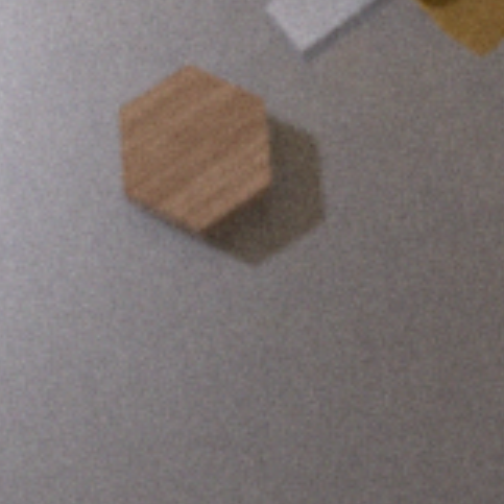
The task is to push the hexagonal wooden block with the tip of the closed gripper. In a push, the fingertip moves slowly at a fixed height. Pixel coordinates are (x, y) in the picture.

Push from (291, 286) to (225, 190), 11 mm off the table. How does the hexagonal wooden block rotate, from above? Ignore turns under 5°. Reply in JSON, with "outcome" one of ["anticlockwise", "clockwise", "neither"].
{"outcome": "neither"}
